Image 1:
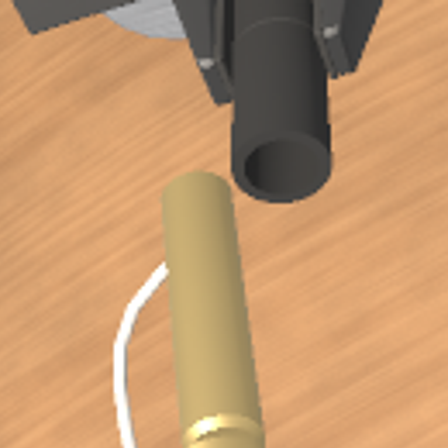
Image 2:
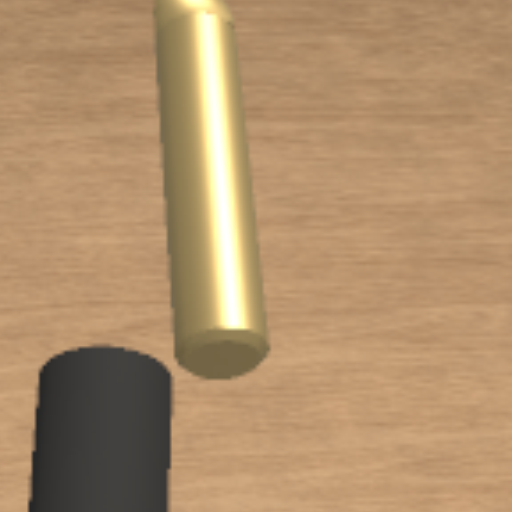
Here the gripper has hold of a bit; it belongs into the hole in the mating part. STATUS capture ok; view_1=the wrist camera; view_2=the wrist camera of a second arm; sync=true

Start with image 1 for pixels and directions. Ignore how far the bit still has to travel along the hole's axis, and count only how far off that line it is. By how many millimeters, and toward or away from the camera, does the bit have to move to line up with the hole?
2.7 mm toward the camera.

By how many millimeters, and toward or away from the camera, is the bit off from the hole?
2.7 mm away from the camera.

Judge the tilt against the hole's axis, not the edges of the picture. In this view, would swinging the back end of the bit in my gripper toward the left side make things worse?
No

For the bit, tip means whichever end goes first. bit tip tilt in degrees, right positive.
-5

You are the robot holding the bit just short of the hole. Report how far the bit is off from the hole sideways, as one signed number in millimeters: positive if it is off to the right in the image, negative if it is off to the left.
-10.3 mm

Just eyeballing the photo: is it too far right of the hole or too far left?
It's too far left.

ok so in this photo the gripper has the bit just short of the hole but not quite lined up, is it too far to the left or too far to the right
too far to the left
